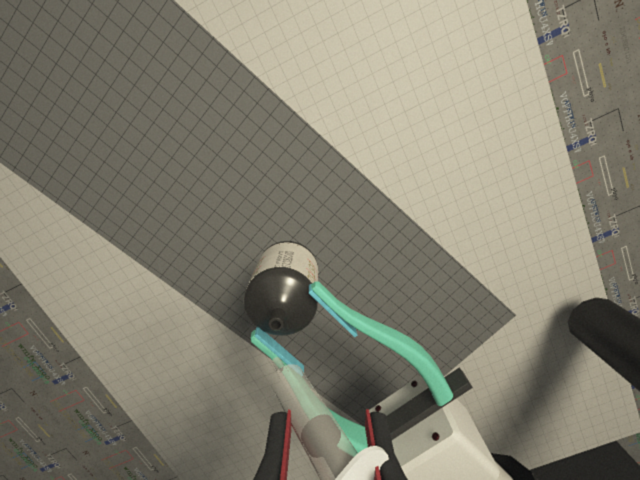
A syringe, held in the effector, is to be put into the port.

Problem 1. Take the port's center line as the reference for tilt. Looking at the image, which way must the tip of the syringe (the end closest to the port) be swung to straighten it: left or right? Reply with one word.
right
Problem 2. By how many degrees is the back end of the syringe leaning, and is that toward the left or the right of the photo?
27°, toward the right.
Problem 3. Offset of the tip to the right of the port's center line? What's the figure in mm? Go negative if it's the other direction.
3.6
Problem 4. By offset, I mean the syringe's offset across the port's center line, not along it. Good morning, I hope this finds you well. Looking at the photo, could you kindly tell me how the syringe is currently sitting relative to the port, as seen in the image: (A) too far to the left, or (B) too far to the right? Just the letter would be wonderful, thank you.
B
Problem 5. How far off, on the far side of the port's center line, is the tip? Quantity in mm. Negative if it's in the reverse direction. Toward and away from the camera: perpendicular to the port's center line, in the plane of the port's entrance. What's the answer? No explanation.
1.5
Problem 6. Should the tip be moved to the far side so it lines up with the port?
no
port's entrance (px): (275, 324)
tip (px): (276, 360)
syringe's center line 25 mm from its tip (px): (298, 397)
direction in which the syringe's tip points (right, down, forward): [-0.46, -0.32, 0.83]
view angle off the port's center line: 32°
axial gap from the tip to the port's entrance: 28.0 mm
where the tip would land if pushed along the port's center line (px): (282, 328)
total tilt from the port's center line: 27°
